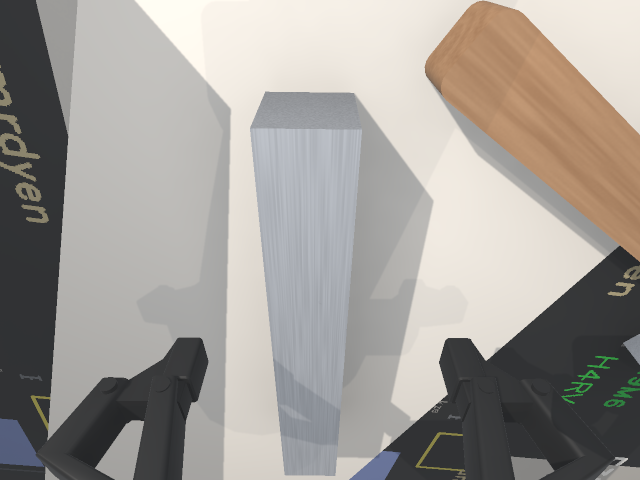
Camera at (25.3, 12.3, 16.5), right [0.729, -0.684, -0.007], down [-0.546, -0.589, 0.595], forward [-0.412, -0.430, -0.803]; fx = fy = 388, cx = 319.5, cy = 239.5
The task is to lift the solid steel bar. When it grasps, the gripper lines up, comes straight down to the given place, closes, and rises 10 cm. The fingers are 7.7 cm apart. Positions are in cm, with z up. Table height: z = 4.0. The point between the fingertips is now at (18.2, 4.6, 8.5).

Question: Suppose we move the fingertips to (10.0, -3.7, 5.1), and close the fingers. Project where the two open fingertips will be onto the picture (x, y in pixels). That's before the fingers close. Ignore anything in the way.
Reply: (250, 430) and (383, 430)

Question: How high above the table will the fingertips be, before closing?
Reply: 1.1 cm

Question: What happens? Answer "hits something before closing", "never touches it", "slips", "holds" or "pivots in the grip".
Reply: pivots in the grip
